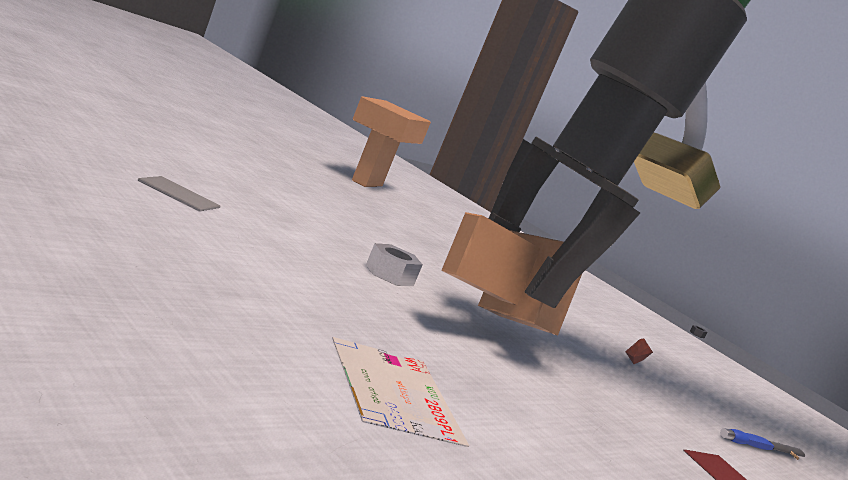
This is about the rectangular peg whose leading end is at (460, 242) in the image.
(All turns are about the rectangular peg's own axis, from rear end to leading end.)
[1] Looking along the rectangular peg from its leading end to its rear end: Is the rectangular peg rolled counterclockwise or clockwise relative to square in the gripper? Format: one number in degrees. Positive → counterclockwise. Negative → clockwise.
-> +17.8

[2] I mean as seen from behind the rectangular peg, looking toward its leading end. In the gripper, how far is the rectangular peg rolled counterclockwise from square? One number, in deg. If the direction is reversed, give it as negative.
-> -17.8

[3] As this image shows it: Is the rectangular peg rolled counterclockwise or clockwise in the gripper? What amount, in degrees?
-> 17.8 degrees counterclockwise
